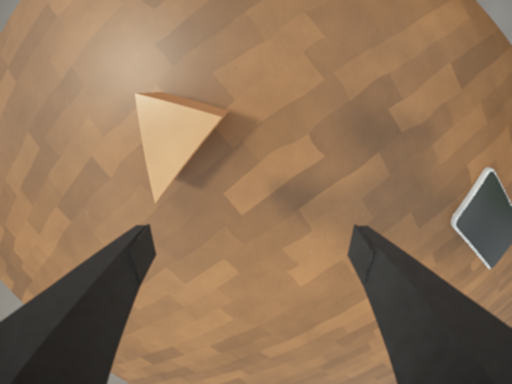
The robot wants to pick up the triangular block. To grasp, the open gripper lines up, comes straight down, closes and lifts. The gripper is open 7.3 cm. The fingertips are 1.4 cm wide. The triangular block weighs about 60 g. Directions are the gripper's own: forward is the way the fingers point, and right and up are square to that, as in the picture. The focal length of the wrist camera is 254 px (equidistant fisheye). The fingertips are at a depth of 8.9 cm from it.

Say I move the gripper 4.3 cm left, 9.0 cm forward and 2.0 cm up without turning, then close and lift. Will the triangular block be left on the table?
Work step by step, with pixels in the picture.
Open fingertips: (138, 140) and (242, 137)
Their height above the table: 1.2 cm
Way in: clear.
The fingers overlap it by 3.2 cm from their tips.
Width at the pads: 3.8 cm
Once gripped, the pads press on it about 25° from head-on.
Weight: about 60 g
Center of mass: (178, 133), 0.6 cm horizontally from the middle of where it's gripped
The pads can hold that.
Answer: No.
